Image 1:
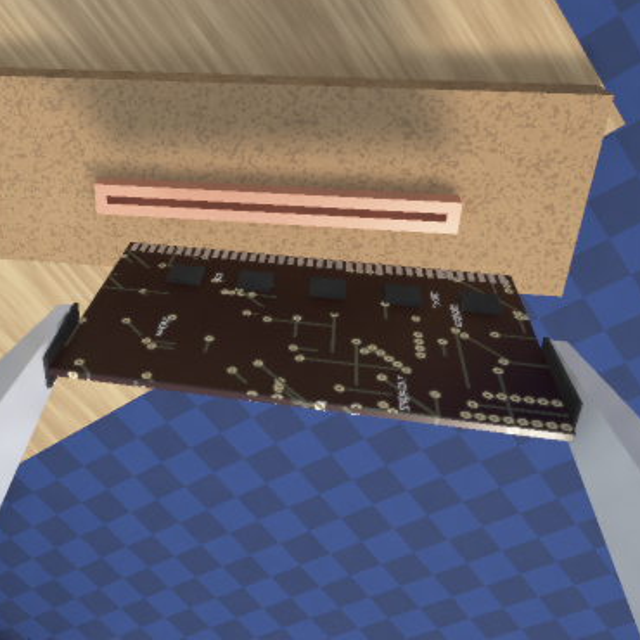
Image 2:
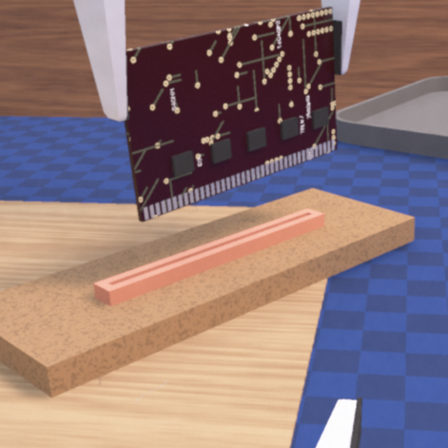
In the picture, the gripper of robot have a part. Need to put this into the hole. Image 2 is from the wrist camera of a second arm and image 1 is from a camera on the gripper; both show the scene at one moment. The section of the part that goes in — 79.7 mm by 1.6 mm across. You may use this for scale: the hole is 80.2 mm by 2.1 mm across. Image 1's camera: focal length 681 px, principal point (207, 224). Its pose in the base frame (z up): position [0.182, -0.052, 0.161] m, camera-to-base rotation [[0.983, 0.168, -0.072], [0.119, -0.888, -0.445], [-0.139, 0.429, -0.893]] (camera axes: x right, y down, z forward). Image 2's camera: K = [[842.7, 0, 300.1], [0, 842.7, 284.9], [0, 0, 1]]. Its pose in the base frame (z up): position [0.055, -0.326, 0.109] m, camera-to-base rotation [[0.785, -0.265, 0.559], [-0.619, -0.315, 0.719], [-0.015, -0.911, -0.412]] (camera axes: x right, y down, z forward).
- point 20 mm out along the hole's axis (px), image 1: (266, 247)
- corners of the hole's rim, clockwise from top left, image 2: (111, 281), (305, 213), (309, 214), (116, 283)
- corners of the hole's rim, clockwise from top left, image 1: (111, 195), (441, 213), (440, 221), (112, 203)
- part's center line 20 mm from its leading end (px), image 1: (305, 311)
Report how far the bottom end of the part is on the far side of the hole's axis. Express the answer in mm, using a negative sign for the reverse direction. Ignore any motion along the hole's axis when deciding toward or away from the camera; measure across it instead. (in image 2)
+3.7
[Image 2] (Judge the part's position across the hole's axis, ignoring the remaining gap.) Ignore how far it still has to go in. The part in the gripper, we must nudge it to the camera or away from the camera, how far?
To the camera, 3.7 mm.
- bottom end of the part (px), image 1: (311, 260)
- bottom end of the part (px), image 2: (247, 182)
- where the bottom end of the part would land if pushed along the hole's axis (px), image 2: (249, 239)
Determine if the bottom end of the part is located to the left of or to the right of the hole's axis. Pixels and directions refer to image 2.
right
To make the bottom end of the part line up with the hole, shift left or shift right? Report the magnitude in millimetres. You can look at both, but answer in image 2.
9.4 mm left
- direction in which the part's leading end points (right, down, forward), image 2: [0.05, 0.89, 0.45]
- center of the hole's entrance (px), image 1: (271, 208)
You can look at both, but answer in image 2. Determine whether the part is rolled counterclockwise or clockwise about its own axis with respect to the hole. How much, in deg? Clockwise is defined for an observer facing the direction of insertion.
0°
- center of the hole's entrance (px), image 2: (219, 245)
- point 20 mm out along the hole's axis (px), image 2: (216, 183)
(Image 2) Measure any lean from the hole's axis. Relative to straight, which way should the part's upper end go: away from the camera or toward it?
Its upper end should go away from the camera.
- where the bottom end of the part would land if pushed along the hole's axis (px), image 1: (311, 223)
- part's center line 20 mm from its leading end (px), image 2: (241, 117)
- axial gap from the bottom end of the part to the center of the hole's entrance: 18.7 mm
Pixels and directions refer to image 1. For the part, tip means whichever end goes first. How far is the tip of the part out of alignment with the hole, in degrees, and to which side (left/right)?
3 degrees, right
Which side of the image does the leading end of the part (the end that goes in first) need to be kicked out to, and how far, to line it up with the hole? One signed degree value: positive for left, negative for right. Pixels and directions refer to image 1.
3°
